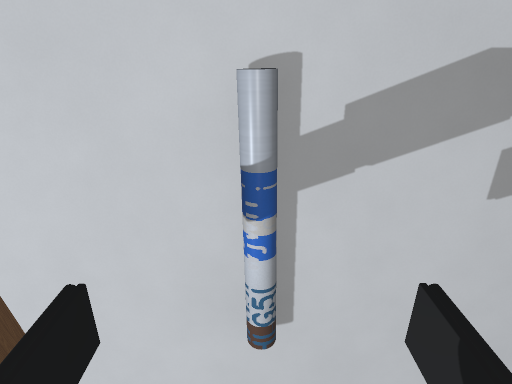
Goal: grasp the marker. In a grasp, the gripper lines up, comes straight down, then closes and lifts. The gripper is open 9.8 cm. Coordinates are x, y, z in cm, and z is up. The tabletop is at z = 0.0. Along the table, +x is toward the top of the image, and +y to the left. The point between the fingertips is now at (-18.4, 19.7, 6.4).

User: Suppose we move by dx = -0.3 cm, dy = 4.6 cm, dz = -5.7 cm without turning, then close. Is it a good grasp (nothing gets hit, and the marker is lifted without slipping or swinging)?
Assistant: No.

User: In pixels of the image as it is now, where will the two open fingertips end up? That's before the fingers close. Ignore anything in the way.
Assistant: (53, 231) and (259, 231)

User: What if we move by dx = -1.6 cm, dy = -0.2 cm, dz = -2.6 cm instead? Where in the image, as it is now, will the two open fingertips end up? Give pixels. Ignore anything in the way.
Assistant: (137, 296) and (378, 295)
